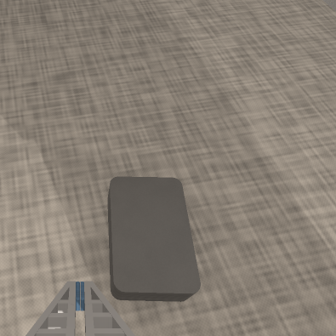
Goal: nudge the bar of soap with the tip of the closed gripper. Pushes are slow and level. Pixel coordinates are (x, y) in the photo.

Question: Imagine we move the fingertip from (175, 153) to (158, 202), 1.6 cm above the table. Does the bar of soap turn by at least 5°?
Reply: No.
